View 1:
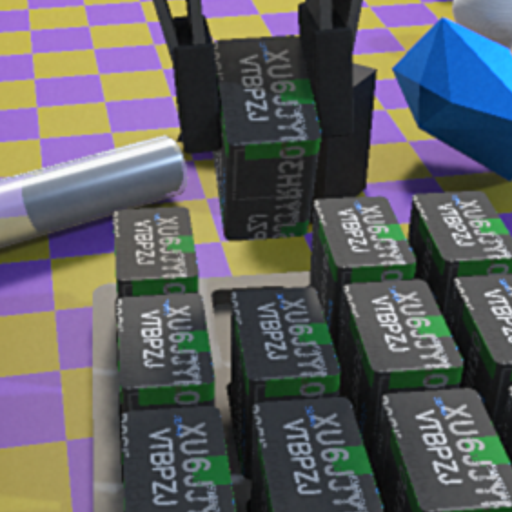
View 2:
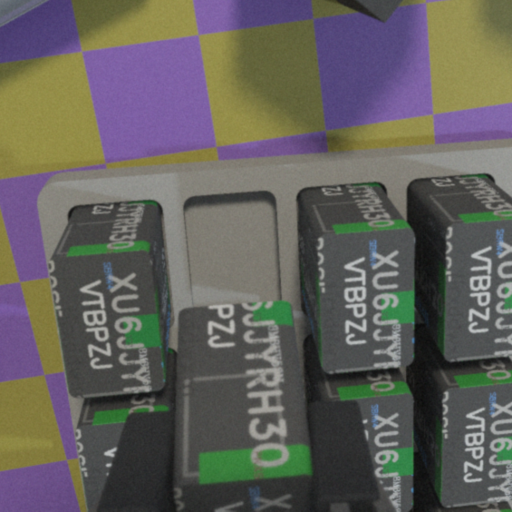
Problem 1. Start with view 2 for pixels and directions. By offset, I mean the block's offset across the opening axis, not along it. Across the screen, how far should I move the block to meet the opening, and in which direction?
1 mm to the right

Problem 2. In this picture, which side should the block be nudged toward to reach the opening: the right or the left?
It should be nudged toward the right.

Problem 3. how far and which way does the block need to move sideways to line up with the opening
1 mm right

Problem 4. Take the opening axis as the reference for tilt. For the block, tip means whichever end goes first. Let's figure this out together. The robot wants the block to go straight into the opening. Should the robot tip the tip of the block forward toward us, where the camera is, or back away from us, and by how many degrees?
Back away from us, 20 degrees.

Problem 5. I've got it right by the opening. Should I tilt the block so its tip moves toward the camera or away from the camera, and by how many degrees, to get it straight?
Tip away from the camera, 20°

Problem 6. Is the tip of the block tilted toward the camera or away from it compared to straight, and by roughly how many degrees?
Toward the camera, 20°

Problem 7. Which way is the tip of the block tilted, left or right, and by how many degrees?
Right, 2 degrees

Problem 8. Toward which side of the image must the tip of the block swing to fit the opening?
Left

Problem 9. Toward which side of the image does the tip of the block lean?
Right

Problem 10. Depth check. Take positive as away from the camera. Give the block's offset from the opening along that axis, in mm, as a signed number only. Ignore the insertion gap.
+2

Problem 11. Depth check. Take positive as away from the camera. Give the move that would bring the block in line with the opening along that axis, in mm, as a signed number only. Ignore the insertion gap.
-2
